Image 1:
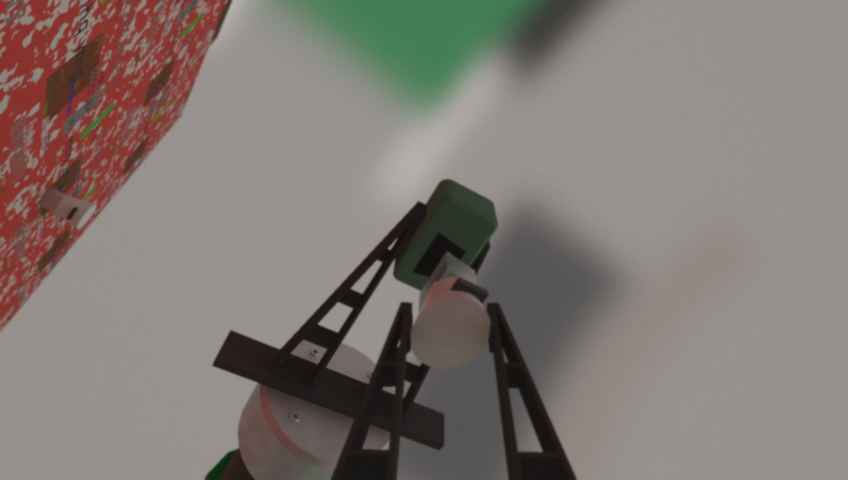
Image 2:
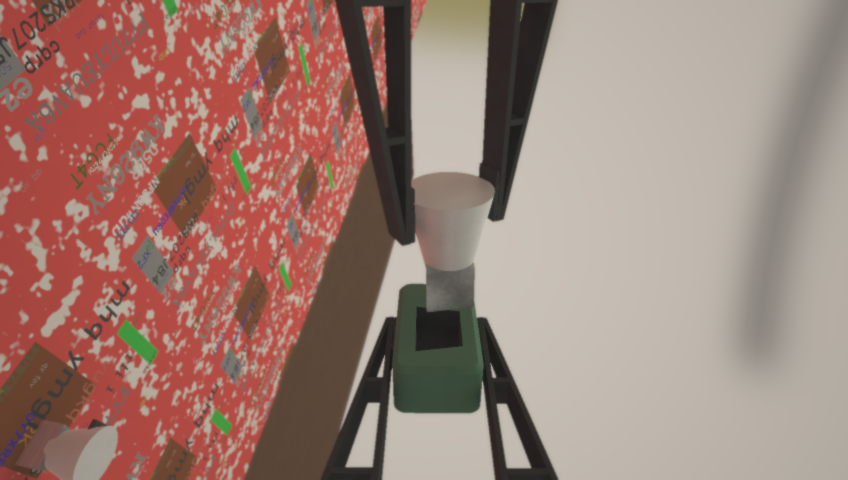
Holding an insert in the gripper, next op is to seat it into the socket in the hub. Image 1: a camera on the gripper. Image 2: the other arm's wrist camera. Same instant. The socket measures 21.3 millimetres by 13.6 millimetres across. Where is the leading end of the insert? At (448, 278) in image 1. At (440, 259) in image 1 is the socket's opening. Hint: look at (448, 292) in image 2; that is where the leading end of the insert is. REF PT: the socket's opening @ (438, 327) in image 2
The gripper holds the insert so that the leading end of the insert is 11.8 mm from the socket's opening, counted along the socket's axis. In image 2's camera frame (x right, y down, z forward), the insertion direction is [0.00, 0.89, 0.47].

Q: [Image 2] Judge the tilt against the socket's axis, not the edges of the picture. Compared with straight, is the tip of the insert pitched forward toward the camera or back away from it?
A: The tip is pitched forward toward the camera.
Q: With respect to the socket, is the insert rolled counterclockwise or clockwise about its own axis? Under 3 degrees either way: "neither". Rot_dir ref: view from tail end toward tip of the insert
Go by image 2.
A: neither
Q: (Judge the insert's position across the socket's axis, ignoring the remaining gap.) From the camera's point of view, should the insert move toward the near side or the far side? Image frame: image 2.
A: Toward the near side.
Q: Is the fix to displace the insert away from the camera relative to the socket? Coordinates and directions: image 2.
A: No
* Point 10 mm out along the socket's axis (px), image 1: (440, 274)
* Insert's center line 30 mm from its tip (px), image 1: (449, 330)
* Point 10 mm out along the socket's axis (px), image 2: (439, 300)
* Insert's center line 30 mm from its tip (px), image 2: (448, 195)
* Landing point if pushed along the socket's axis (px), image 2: (447, 325)
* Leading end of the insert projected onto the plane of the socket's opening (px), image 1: (447, 260)
